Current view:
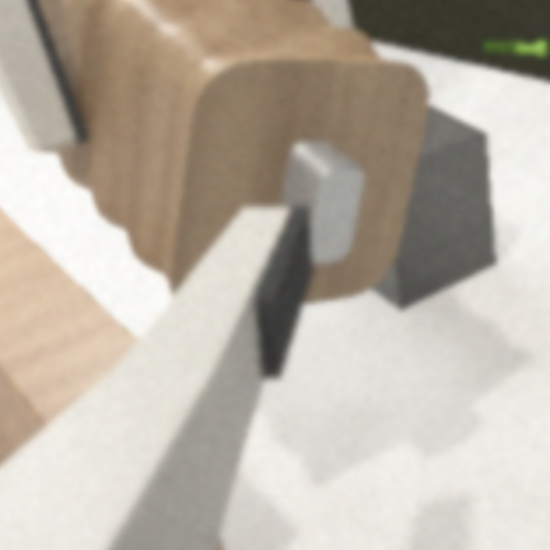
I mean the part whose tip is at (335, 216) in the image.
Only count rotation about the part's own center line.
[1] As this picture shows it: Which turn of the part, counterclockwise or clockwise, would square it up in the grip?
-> counterclockwise
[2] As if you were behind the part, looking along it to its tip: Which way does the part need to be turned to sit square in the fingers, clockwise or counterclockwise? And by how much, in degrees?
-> 17 degrees clockwise
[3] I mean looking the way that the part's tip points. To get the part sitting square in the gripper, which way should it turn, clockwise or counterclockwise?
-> clockwise
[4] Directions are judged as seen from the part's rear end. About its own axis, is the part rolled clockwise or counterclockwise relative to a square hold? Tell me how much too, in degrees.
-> 17 degrees counterclockwise
